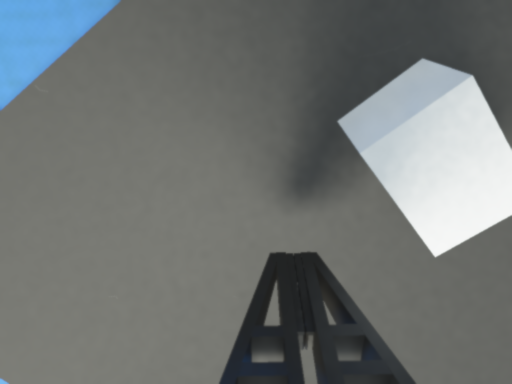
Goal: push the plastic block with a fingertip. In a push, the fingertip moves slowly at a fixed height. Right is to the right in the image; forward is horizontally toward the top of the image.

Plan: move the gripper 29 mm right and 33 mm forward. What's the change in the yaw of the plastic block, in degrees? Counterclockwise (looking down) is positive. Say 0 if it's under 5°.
-27
